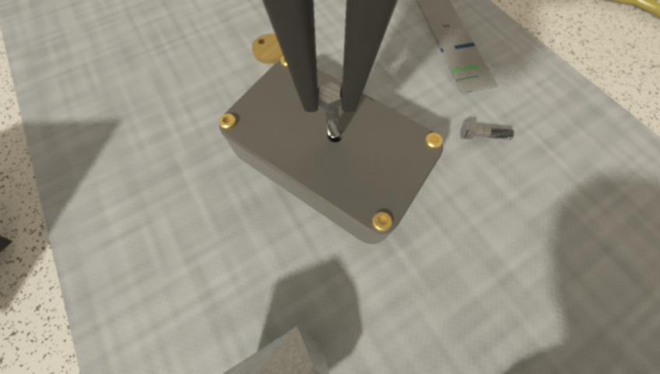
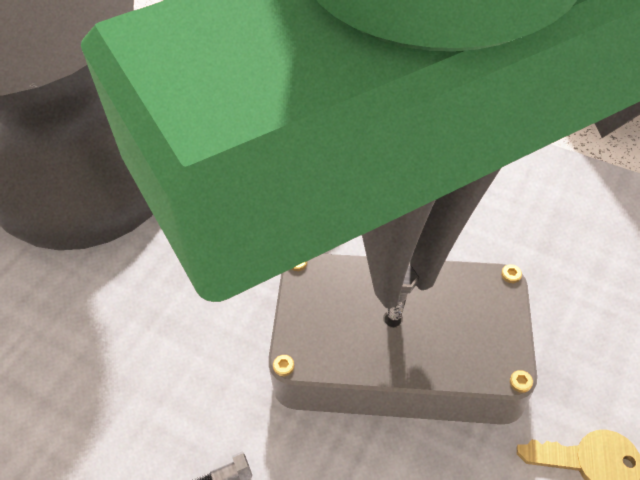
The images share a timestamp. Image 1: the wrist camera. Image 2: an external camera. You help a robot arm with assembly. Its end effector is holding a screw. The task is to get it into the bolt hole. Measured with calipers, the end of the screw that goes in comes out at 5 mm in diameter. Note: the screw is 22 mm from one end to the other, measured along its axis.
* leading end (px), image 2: (394, 313)
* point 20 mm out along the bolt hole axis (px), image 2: (396, 285)
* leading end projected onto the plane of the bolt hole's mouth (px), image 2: (393, 317)
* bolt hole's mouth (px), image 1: (335, 135)
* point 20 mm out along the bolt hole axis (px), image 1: (336, 102)
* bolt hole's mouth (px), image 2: (393, 318)

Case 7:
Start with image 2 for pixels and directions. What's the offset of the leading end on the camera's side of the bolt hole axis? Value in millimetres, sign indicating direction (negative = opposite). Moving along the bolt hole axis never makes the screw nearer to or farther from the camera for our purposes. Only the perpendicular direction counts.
-0.5
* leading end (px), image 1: (334, 132)
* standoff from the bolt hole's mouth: 2.4 mm
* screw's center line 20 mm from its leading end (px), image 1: (330, 96)

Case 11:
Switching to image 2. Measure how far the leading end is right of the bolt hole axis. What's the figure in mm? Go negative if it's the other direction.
0.3

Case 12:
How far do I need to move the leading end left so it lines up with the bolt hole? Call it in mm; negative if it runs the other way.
0.3
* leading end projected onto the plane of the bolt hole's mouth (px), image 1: (333, 136)

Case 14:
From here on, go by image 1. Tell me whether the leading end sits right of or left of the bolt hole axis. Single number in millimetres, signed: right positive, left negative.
-0.5
